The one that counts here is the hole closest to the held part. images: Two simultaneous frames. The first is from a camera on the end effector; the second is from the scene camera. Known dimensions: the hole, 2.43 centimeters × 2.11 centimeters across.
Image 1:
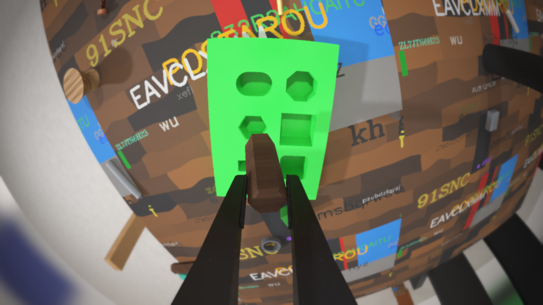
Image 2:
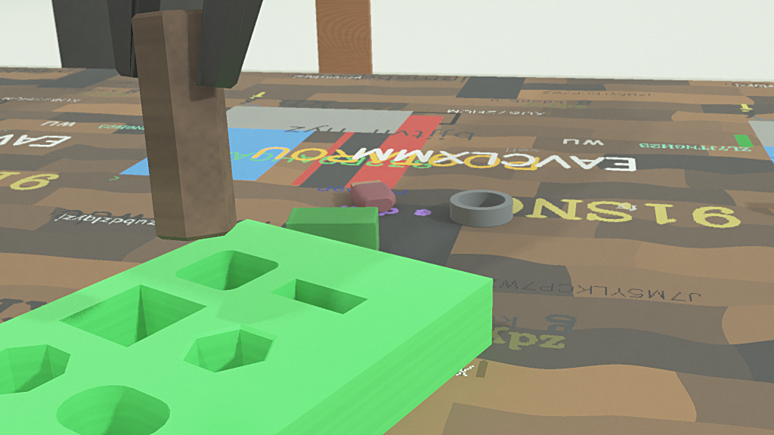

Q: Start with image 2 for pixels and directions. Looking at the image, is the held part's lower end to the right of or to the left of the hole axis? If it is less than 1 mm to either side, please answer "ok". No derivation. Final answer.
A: Left

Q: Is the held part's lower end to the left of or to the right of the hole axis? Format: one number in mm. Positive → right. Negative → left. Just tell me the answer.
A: -4.8

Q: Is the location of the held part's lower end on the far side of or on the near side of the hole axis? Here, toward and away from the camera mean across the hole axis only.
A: Far side

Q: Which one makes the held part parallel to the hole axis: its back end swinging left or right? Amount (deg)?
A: 0°

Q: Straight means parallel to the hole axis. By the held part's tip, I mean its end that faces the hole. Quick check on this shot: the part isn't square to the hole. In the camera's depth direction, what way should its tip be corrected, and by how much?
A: Away from the camera, 10°

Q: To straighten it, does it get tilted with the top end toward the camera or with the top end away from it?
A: Top toward
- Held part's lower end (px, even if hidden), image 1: (259, 144)
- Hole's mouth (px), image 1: (253, 128)
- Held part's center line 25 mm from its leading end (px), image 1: (263, 165)
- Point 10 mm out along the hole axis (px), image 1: (252, 132)
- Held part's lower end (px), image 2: (197, 233)
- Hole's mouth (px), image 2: (228, 347)
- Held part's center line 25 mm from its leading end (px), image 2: (187, 135)
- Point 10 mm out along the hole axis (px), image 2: (225, 312)
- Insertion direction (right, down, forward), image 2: [0.03, 0.94, 0.34]
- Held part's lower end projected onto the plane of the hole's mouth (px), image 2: (209, 340)
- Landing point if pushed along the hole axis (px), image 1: (261, 128)

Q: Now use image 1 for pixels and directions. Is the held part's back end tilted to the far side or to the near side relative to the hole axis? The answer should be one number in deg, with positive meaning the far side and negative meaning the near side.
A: +6

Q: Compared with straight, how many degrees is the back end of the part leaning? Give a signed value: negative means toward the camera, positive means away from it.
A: +6°

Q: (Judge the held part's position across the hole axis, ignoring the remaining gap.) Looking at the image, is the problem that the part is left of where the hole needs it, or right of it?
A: It's right of it.
